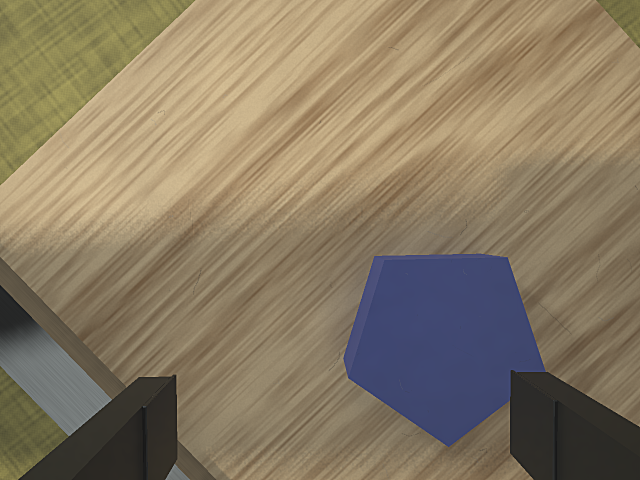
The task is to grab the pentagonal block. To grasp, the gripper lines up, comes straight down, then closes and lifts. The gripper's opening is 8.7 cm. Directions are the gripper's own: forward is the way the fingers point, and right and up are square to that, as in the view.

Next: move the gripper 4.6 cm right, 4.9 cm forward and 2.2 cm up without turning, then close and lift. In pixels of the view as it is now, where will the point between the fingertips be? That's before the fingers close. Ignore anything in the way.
(456, 299)

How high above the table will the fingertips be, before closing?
3.0 cm

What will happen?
The fingers miss it, and close on air.

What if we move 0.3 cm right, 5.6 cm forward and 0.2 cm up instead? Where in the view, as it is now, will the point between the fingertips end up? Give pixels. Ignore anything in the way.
(341, 345)

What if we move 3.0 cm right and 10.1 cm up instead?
(460, 22)

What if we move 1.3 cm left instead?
(296, 414)

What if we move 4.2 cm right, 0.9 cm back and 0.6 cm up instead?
(523, 404)

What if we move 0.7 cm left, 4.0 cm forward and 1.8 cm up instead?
(315, 313)
